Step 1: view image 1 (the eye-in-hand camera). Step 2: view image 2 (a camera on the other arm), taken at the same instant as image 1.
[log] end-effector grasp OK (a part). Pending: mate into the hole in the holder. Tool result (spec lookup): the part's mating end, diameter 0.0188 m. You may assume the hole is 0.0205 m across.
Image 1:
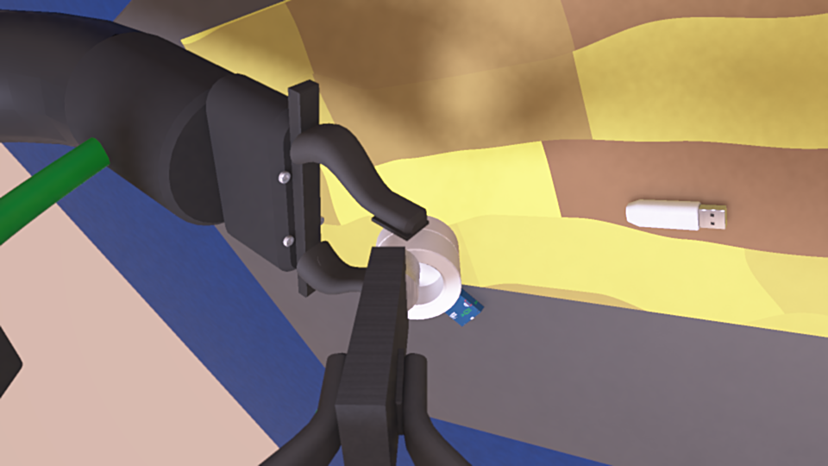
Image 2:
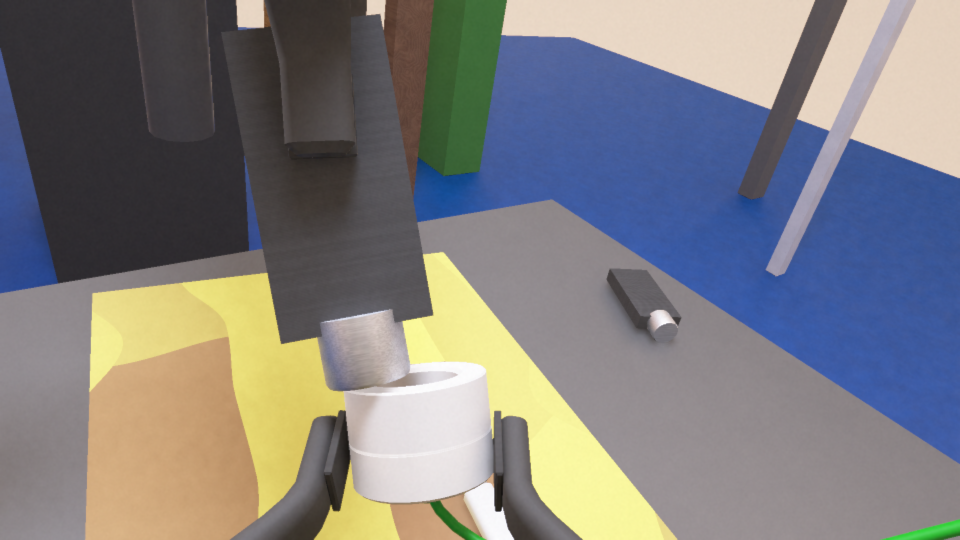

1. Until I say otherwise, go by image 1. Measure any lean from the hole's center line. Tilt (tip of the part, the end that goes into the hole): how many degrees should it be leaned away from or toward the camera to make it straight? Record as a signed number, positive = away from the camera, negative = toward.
-4.3°
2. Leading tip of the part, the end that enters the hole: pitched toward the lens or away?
Away
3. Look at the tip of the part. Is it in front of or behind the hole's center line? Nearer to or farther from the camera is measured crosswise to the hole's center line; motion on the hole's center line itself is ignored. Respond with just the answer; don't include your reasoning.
in front
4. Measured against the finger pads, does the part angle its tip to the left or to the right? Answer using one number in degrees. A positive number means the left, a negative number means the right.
-1.7
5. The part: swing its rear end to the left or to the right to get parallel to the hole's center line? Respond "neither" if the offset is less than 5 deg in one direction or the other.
neither
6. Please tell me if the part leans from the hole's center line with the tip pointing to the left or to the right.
right
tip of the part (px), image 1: (394, 267)
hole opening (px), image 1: (415, 286)
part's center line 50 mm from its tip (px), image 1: (378, 370)
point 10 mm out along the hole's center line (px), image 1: (415, 304)
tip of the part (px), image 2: (369, 379)
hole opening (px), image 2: (415, 376)
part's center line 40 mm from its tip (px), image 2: (336, 200)
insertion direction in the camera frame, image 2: [0.10, 0.99, 0.03]
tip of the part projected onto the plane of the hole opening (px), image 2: (370, 387)
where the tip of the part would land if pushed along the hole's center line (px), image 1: (394, 264)
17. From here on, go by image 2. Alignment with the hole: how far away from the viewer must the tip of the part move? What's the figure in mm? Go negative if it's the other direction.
7.2
